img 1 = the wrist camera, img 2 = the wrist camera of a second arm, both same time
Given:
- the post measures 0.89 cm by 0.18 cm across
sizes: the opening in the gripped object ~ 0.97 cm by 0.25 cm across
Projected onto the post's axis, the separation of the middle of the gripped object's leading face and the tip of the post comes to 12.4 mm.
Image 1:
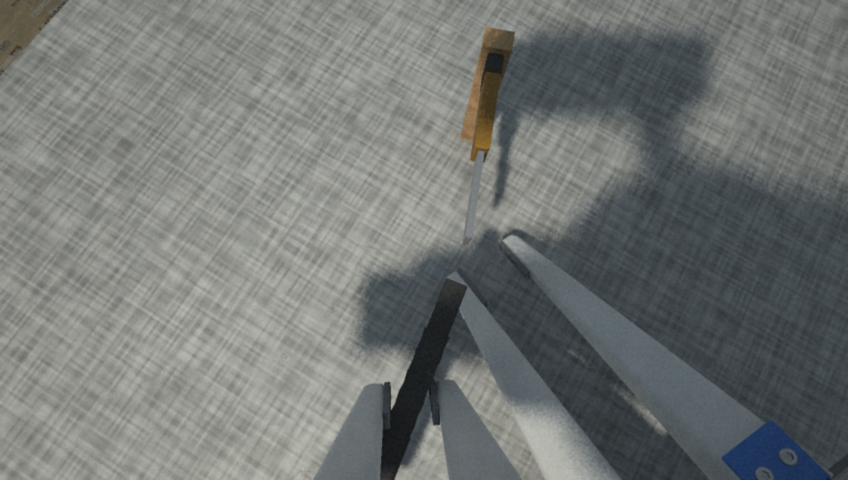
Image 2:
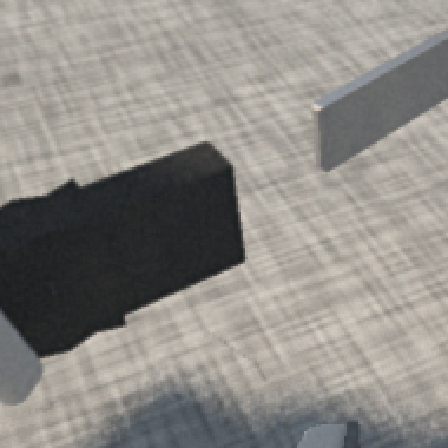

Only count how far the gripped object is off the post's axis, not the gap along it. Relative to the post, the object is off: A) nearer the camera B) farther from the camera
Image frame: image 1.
B
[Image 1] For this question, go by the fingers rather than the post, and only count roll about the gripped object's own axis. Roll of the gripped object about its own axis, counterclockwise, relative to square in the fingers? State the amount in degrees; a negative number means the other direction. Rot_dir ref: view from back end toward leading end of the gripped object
0
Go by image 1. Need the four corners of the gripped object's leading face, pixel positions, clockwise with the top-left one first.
[446, 277], [467, 286], [463, 292], [443, 284]
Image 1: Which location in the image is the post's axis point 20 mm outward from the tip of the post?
[456, 312]
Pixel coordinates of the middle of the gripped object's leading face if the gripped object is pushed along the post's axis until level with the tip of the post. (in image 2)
[310, 152]
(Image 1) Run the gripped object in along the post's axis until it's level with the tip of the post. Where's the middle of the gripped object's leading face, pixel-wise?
[461, 242]
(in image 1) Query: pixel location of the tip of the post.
[466, 241]
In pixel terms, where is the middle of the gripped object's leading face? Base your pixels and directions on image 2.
[227, 201]
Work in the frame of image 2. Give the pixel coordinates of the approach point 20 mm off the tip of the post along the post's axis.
[176, 221]
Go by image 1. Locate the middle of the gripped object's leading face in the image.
[455, 285]
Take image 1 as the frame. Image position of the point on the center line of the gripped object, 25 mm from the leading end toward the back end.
[421, 371]
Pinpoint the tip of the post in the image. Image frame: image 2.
[316, 139]
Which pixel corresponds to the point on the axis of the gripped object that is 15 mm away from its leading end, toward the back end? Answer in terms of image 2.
[93, 255]
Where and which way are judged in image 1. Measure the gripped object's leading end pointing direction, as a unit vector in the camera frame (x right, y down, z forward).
[0.38, -0.90, 0.22]
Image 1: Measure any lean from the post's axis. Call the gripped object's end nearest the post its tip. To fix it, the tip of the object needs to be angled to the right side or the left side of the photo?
It needs to be angled to the left side.
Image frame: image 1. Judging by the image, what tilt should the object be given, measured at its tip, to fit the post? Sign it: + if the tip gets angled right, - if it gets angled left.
-13°
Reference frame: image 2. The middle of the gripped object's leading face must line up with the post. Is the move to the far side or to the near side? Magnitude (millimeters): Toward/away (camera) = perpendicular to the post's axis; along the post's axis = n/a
2.5 mm to the near side
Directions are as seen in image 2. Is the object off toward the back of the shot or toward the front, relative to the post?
Toward the back
